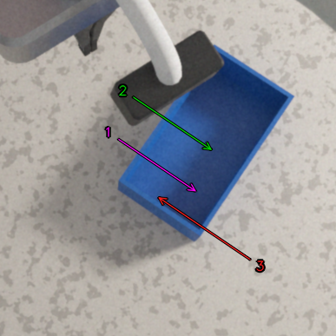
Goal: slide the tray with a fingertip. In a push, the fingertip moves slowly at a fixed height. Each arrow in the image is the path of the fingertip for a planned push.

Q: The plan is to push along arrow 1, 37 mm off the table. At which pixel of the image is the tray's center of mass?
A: (203, 145)

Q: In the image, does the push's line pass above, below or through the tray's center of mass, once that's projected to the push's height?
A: Below it

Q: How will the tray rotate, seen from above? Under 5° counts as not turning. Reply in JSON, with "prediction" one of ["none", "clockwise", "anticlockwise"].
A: {"prediction": "anticlockwise"}
